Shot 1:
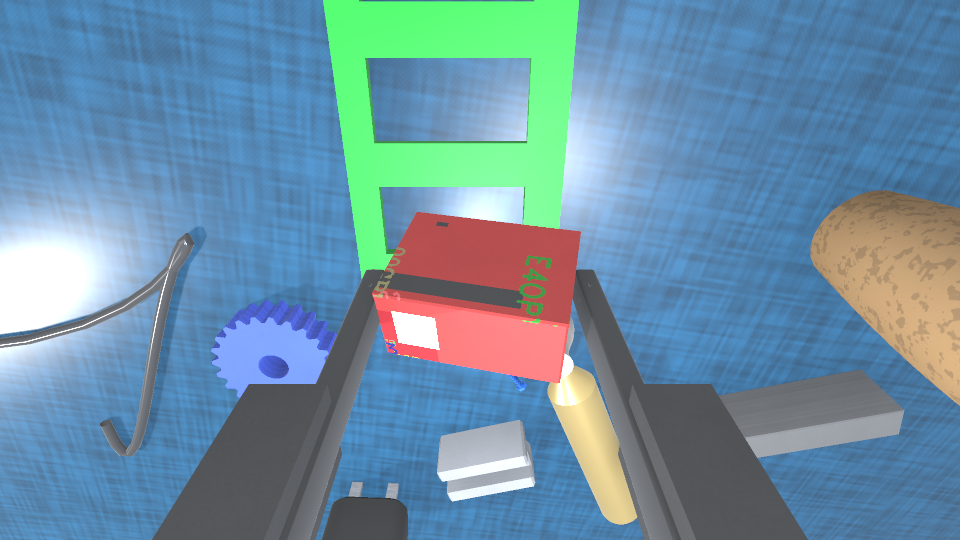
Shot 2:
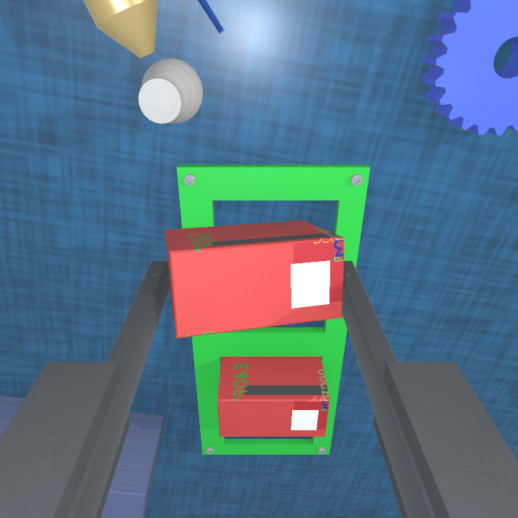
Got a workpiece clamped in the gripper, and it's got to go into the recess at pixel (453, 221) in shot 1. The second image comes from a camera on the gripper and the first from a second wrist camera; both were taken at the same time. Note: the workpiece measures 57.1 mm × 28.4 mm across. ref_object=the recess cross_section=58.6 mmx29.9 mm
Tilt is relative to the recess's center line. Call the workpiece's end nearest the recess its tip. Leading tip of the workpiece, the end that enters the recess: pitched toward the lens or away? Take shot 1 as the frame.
Toward the lens

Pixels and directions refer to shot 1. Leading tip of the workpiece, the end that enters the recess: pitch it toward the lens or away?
Away

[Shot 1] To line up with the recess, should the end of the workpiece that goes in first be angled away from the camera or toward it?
away

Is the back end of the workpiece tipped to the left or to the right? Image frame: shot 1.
left

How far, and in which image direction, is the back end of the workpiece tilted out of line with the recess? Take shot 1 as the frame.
13° to the left

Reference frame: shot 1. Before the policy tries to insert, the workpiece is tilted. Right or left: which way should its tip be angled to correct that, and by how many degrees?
Left, 13 degrees

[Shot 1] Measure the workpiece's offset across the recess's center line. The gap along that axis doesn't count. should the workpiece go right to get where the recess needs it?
no

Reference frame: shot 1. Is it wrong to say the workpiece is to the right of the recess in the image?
No

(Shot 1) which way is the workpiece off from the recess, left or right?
right
